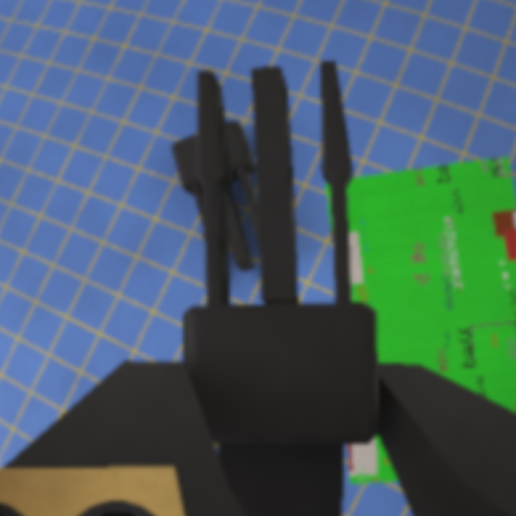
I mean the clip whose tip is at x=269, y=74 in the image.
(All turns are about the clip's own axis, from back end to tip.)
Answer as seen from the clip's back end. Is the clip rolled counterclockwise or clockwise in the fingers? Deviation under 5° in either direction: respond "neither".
Counterclockwise
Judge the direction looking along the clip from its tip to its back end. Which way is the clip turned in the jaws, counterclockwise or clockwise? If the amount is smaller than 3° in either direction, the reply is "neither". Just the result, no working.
Clockwise
